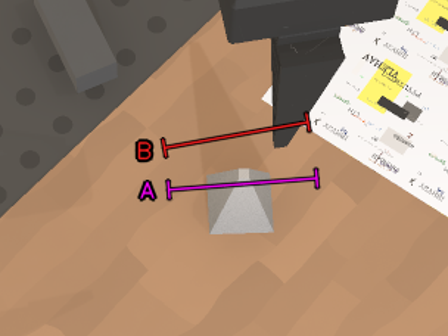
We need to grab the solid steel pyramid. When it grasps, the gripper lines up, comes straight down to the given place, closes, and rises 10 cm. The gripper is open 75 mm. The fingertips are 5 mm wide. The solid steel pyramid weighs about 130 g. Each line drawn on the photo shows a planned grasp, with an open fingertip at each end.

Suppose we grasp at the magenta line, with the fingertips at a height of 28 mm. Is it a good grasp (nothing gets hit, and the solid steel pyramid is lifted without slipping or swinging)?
Yes
